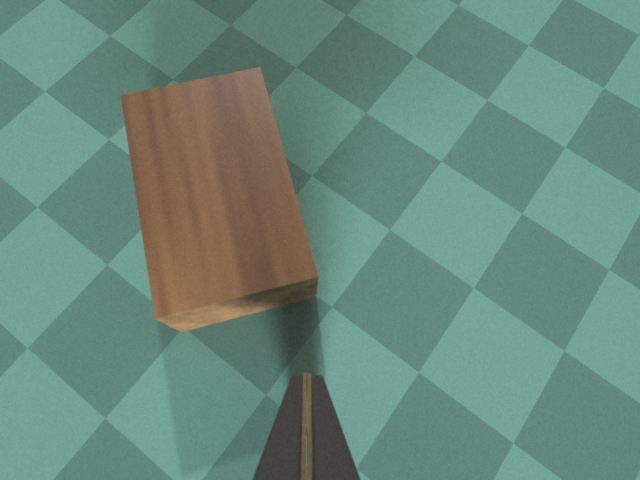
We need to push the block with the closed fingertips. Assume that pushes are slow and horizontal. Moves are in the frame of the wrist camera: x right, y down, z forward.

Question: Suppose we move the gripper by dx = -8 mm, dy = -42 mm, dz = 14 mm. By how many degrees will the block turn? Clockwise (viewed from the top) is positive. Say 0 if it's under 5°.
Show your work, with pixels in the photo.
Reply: The push goes from (306, 407) to (274, 203).
In the photo, it goes mostly up.
The center of mass is at (221, 198).
The push's line passes right of the center of mass.
Pushing up, right of the center of mass, turns it counterclockwise.
Answer: -25
